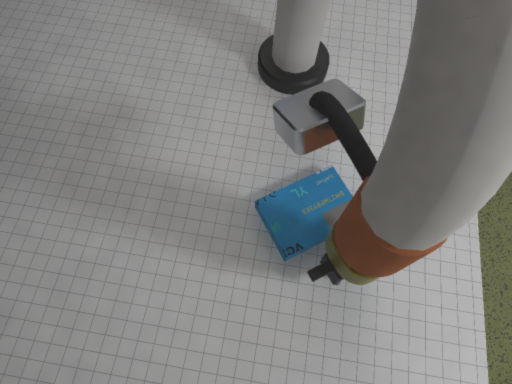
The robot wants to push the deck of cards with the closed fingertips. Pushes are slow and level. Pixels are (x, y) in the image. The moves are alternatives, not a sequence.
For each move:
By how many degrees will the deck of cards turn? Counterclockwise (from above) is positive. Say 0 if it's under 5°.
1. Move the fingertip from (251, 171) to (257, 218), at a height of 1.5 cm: 24
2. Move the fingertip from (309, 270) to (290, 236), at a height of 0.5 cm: -19
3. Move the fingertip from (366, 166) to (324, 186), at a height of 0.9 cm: 6
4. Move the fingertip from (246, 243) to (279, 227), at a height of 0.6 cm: 0
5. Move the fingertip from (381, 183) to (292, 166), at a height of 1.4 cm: 41
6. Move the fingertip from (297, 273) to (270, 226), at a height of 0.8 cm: -39
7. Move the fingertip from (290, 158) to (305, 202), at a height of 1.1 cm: 0
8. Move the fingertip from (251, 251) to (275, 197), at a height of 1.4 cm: -25
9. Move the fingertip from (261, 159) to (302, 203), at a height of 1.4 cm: 0
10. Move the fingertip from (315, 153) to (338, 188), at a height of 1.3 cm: -28
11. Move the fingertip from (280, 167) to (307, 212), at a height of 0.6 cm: 0
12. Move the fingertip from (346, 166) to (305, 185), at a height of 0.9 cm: 24
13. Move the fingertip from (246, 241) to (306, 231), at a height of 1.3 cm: 11
